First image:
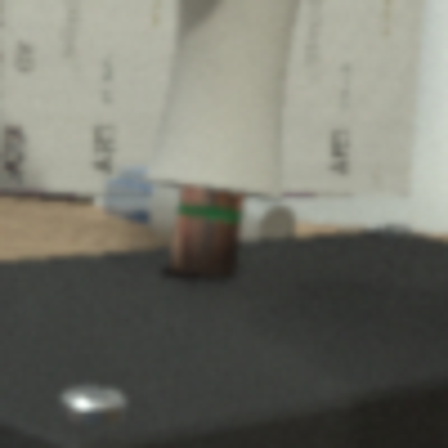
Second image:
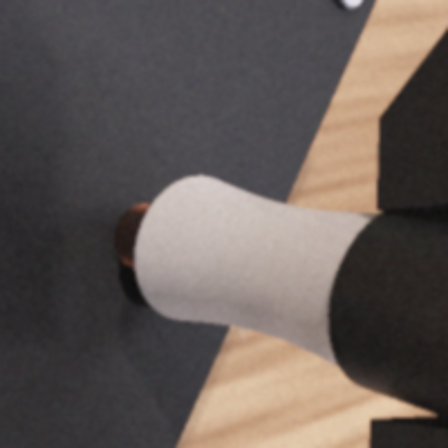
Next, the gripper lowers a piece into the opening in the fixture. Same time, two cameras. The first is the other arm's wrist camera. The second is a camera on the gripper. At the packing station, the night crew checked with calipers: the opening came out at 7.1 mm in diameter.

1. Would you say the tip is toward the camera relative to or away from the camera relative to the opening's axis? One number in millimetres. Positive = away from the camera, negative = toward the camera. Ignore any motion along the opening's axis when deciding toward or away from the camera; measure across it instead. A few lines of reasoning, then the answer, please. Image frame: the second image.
The second image: tip at (138, 235), opening at (146, 271)
The first image: tip at (202, 274), opening at (195, 273)
Let g be the gap along the axis, d the offset away from the second image's camera, and s the offset downward in the second image
s ≈ -3.5 mm
In the second image it looks -0.8 mm out along the axis: 0.64 g + 0.77 d + 0.02 s = -0.8
In the first image it looks 0.0 mm out along the axis: 0.98 g + 0.04 d + 0.18 s = 0.0
Solving: g = 0.7 mm, d = -1.5 mm
Answer: -1.5
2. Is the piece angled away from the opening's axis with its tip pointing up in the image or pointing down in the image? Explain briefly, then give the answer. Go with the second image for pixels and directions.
Tip at (138, 235)
30 mm back along its center line: (379, 295)
If it were straight, that would be at (389, 221)
The difference has a component of 73.0 px down in the image
At about 13.08 px/mm, that's 73.0 / 13.08 = 5.6 mm
Its back end leans asin(5.6 / 30) = 11° that way, so its tip points up in the image
Answer: up
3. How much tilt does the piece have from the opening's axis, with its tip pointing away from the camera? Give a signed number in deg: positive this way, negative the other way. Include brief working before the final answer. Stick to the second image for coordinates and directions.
If it were straight, the piece would be seen about 39° from end-on
It's seen about 39° from end-on
Its back end leans 39 - 39 = 0°
Answer: 0
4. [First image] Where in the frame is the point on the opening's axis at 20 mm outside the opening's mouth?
(210, 67)
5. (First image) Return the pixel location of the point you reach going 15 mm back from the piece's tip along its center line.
(223, 117)
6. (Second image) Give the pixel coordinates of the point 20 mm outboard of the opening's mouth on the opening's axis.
(299, 268)
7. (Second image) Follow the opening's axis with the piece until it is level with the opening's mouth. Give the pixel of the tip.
(134, 235)
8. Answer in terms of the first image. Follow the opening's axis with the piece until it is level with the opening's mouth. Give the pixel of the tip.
(201, 281)
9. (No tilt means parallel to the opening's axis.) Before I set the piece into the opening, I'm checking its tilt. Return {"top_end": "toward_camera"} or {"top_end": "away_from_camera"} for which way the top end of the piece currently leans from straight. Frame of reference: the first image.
{"top_end": "away_from_camera"}
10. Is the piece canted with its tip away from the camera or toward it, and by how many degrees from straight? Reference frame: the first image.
Tip toward the camera, 10°
